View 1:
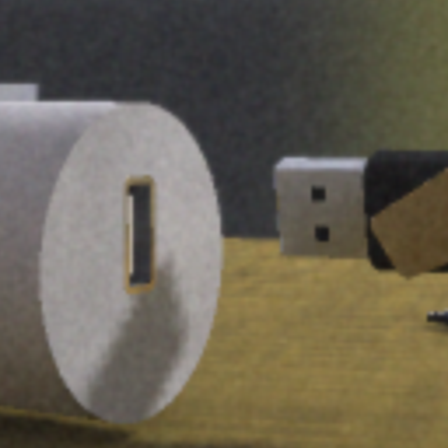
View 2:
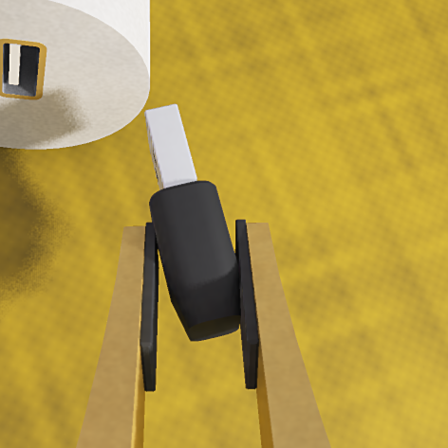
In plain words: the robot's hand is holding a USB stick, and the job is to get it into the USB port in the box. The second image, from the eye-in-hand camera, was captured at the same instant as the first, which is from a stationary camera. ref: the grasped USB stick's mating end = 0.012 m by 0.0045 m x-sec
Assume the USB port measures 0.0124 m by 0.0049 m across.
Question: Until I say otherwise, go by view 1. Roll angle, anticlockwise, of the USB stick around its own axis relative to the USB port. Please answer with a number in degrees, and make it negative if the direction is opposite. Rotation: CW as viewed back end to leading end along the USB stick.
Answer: +14
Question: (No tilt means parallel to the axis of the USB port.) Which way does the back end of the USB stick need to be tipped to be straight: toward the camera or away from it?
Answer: The back end needs to be tipped toward the camera.
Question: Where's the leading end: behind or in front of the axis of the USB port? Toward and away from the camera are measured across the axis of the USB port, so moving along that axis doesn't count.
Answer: Behind
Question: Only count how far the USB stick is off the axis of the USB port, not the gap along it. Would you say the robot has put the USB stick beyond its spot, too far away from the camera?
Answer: Yes
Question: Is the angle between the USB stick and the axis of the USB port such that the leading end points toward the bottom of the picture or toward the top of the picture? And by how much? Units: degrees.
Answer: Down, 1°
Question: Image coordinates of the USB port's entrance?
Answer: (139, 234)
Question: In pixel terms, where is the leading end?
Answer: (282, 206)
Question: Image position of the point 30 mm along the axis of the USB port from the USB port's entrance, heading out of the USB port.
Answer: (359, 248)
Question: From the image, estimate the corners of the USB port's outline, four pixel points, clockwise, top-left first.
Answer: (128, 184), (150, 182), (151, 283), (128, 287)
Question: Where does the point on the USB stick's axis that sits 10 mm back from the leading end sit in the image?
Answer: (357, 209)
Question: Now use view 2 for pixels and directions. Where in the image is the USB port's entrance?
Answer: (20, 71)
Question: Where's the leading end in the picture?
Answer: (162, 127)
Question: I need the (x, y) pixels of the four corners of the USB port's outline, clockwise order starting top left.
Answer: (3, 42), (40, 46), (35, 96), (2, 93)
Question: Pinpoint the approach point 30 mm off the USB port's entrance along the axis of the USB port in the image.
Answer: (5, 268)
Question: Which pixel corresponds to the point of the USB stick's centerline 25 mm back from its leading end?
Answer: (205, 294)
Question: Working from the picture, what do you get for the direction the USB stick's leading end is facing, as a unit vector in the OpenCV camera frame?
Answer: [-0.23, -0.92, 0.33]
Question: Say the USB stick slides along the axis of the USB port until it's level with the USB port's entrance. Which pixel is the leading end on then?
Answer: (161, 76)
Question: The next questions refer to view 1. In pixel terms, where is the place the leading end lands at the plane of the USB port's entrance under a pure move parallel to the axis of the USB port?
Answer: (225, 204)
